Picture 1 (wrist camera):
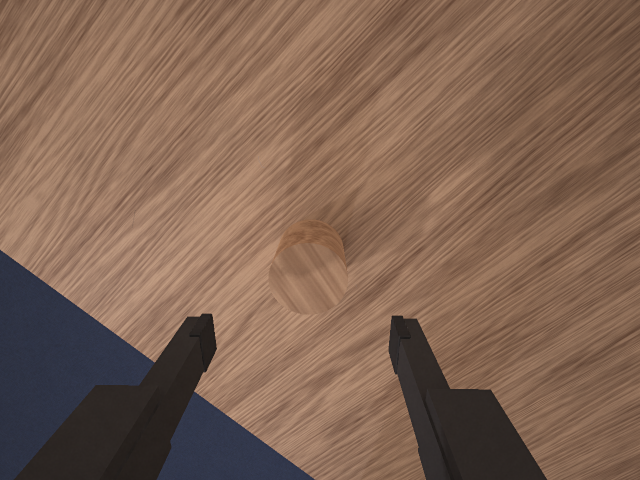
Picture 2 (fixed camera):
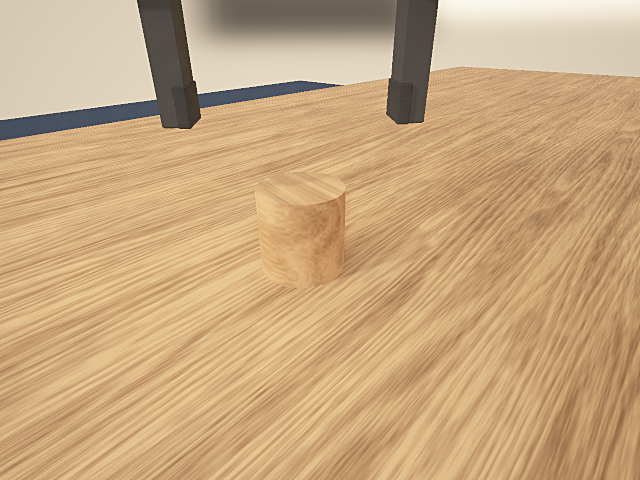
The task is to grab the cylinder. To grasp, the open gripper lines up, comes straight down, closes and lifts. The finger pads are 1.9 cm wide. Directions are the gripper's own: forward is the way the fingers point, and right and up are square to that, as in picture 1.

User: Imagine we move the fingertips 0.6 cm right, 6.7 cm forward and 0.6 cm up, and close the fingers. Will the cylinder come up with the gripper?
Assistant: Yes
